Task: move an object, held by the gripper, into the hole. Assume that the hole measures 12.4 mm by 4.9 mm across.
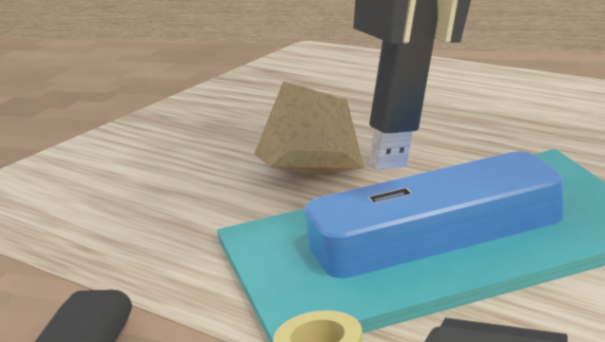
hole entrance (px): x=390, y=195
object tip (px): x=387, y=165
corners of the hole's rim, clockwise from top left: x=368, y=196, x=405, y=188, x=411, y=193, x=373, y=202
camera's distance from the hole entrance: 32.0 cm
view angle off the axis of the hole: 65°
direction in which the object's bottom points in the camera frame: [-0.15, 0.95, 0.28]
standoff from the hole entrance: 10.0 mm
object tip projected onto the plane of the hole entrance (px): x=390, y=195

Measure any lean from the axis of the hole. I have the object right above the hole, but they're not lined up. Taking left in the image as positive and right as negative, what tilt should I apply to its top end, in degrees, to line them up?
14°

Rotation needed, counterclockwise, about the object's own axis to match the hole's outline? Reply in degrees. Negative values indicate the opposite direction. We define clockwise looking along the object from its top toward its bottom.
-19

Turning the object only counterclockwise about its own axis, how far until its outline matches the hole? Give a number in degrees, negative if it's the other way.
-19

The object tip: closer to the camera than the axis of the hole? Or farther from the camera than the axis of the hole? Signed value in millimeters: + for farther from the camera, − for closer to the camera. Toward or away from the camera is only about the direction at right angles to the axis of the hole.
-0.1

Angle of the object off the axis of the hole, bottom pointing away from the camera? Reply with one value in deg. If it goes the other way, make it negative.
-5

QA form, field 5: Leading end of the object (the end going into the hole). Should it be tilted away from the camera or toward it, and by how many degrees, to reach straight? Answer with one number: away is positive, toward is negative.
5°

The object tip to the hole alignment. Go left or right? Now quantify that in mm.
0.1 mm left
